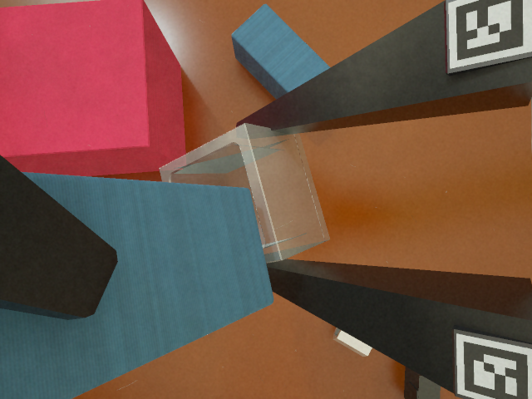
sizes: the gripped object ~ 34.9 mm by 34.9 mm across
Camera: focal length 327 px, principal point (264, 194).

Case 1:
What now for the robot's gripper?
Tilt the gripped object's tail end 5 deg toward the bottom of the picture, pivoting on its leading end. Shift the gripped object 15.6 mm toward the top of the picture and 6.7 mm away from the viewer. Then guide it straight in.
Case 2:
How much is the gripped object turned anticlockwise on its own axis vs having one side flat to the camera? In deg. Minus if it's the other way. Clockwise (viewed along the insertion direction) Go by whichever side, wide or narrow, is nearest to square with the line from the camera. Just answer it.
3
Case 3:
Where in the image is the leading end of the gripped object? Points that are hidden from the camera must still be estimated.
(220, 253)
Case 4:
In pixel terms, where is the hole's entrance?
(212, 208)
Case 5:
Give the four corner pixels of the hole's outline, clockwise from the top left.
(168, 175), (237, 141), (265, 248), (190, 266)
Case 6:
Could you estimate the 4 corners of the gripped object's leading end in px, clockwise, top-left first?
(178, 217), (249, 191), (272, 299), (195, 309)
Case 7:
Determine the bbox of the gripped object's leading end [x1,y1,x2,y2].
[178, 191, 272, 309]
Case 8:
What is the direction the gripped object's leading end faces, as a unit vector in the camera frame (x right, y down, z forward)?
[0.55, 0.03, 0.83]
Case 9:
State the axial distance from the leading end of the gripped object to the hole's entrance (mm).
7.4
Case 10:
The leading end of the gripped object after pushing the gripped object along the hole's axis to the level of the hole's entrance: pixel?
(235, 249)
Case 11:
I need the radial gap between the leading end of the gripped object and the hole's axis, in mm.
17.0
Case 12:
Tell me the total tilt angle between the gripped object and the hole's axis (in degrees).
5
